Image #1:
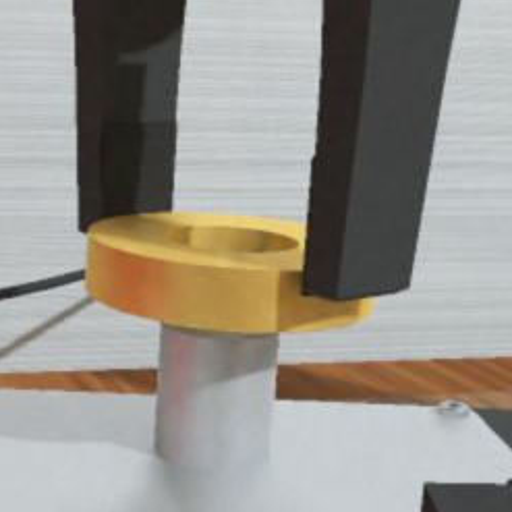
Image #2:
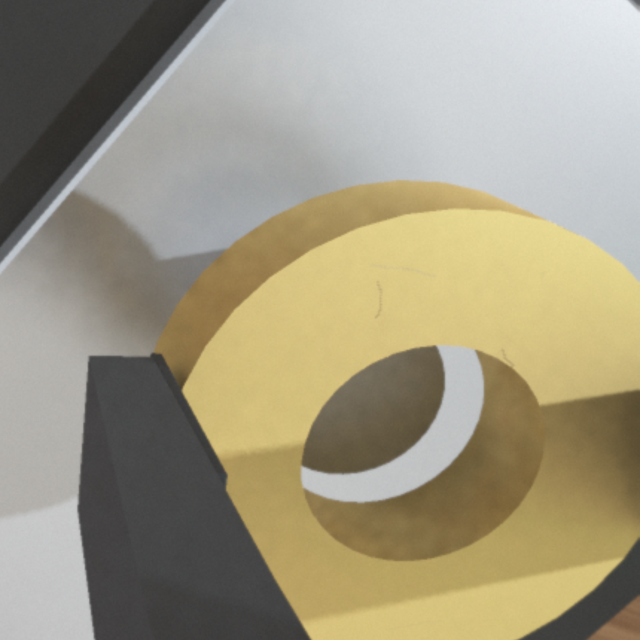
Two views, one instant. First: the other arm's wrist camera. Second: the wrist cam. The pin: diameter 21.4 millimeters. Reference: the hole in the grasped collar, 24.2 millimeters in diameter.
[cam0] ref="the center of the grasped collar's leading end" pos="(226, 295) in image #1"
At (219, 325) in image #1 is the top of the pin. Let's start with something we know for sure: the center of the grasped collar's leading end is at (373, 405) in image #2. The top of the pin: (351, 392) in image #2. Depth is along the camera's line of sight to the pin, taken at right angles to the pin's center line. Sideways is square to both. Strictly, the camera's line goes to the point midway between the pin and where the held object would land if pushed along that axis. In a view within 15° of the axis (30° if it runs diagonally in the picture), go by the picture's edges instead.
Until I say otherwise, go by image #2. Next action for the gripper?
It's lined up and straight, so guide it straight on.
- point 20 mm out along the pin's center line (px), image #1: (227, 216)
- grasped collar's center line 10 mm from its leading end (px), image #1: (230, 241)
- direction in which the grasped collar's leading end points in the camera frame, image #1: [-0.05, 0.97, 0.22]
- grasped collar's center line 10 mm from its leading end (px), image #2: (419, 454)
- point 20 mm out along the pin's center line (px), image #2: (439, 490)
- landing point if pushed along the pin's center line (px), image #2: (352, 383)
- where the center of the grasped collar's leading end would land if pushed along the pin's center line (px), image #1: (224, 324)
